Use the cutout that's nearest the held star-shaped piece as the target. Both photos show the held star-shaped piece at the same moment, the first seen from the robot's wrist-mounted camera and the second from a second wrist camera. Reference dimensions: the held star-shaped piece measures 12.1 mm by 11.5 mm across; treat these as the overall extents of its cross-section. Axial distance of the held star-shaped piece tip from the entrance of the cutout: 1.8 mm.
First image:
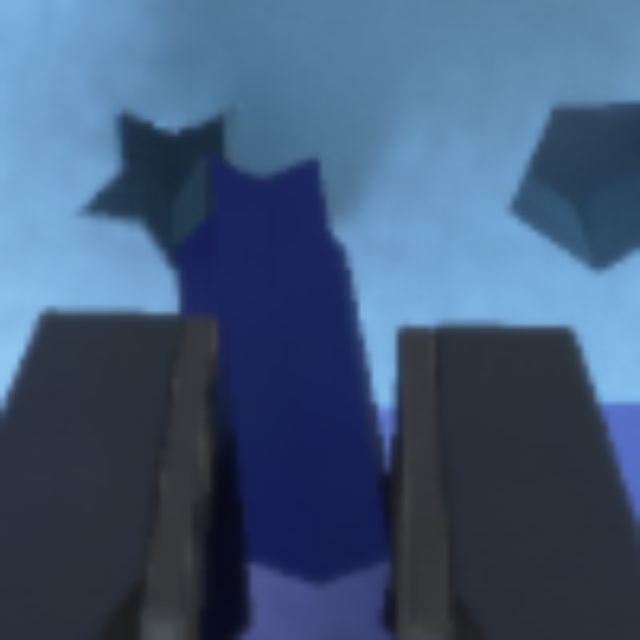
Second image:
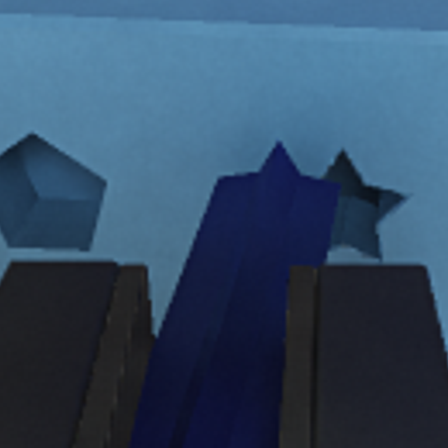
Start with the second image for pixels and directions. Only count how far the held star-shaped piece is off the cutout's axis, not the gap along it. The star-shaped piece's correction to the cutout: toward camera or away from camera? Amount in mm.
Away from camera, 0.9 mm.

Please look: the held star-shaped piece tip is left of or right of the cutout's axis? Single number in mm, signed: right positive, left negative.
-6.3

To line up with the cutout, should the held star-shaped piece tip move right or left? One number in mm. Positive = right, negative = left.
6.3

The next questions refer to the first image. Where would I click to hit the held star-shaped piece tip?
(261, 223)

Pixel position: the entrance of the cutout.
(175, 185)

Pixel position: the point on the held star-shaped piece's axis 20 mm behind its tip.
(280, 366)

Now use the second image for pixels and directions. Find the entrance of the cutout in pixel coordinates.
(341, 212)

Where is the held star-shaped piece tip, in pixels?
(279, 198)

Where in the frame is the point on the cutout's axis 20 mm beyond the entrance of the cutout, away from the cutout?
(323, 321)

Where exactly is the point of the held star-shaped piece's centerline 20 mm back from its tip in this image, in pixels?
(249, 307)

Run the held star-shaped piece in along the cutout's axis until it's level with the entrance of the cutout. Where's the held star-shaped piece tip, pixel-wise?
(282, 190)

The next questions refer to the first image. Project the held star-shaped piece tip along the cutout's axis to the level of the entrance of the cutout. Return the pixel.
(260, 212)
